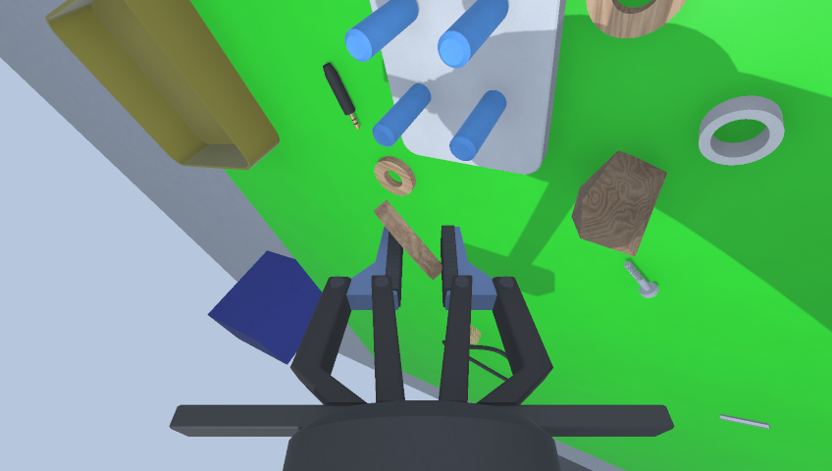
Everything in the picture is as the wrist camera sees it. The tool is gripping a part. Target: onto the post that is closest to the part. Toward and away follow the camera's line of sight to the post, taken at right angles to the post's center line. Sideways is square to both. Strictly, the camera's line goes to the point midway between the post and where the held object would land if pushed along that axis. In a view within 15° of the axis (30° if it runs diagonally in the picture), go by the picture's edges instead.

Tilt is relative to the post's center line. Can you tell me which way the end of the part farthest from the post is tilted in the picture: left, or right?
Left
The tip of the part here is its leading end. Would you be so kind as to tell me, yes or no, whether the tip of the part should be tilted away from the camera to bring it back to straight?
Yes
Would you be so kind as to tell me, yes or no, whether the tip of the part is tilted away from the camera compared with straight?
No
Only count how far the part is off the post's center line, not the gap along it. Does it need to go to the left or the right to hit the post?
left
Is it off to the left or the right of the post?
right
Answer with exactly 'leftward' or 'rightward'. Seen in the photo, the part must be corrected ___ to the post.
leftward
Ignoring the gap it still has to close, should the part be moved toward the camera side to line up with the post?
Yes
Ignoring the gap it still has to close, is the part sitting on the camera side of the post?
No
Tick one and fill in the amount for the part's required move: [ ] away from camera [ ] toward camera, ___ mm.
Toward camera, 1.9 mm
